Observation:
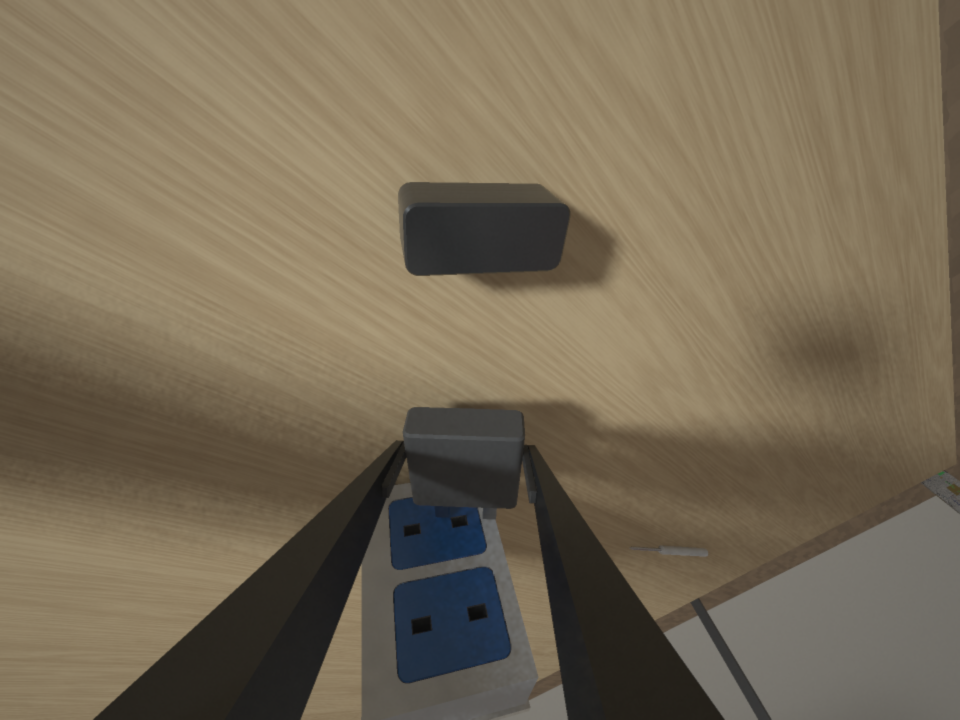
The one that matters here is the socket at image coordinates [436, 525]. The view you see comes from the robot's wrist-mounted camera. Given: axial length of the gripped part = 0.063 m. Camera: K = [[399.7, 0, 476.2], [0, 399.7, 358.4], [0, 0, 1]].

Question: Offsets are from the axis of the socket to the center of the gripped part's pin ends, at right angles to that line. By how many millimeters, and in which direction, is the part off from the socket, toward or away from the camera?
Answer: 4.2 mm away from the camera
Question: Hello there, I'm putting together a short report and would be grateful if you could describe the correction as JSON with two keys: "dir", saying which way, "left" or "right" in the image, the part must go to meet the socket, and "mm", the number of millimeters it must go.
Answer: {"dir": "left", "mm": 13.9}
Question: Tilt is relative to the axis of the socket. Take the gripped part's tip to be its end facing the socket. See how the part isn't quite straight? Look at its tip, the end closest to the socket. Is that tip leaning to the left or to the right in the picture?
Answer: Right
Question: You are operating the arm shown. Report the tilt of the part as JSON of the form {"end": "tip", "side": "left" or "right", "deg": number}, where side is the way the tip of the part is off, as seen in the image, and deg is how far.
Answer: {"end": "tip", "side": "right", "deg": 2}
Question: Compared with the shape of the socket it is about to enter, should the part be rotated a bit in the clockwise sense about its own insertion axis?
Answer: No
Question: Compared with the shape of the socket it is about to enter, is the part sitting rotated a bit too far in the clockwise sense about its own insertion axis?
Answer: Yes
